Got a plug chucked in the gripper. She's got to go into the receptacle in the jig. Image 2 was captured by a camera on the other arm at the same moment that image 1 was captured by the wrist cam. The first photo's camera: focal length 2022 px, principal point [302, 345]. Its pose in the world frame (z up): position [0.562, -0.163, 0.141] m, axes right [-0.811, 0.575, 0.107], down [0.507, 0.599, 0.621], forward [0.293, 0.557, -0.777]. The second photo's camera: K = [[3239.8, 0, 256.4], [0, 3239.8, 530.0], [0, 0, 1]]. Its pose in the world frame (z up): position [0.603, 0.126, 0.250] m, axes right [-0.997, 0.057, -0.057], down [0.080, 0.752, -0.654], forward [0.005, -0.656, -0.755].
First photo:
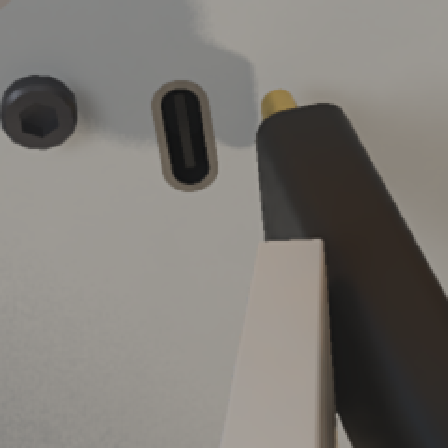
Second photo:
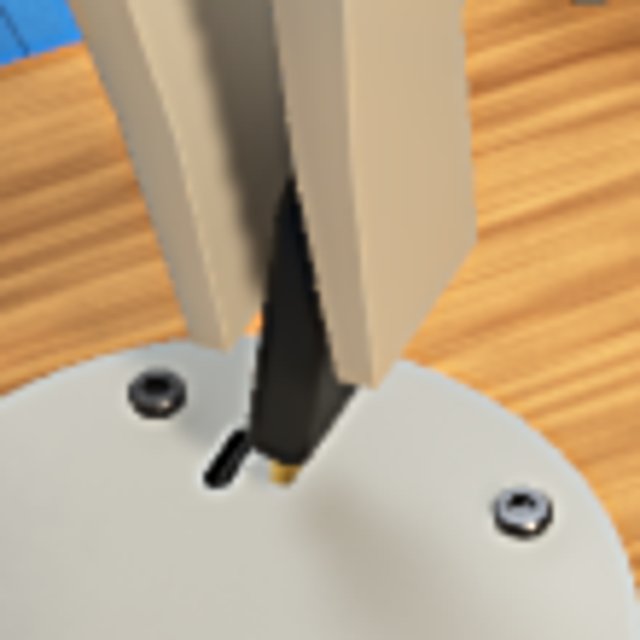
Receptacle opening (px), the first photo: [185, 136]
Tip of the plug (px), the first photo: [279, 134]
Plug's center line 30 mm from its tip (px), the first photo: [399, 375]
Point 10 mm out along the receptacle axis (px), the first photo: [193, 211]
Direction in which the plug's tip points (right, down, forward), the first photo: [-0.27, -0.59, 0.76]
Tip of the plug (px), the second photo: [295, 457]
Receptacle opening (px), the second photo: [230, 458]
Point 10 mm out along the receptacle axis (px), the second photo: [224, 389]
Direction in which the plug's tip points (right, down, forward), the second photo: [-0.09, 0.59, 0.80]
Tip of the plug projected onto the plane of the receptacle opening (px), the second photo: [296, 475]
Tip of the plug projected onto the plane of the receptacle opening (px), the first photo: [276, 116]
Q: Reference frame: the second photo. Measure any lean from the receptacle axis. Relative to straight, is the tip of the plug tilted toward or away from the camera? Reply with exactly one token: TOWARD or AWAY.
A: AWAY
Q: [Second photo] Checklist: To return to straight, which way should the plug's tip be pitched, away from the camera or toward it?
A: The tip should be pitched 5° toward the camera.
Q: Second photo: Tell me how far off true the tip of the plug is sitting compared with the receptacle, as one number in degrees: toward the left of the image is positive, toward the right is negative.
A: 8°
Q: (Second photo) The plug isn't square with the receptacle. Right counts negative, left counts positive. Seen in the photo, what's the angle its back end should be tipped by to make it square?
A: 8°
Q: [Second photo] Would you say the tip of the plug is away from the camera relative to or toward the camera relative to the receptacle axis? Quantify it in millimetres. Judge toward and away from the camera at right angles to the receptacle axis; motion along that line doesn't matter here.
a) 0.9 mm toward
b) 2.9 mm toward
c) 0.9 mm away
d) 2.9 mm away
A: b
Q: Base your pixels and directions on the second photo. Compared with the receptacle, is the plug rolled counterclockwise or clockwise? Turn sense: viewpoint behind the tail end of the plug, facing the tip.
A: Clockwise
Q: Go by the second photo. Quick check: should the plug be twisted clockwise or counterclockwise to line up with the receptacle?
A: counterclockwise
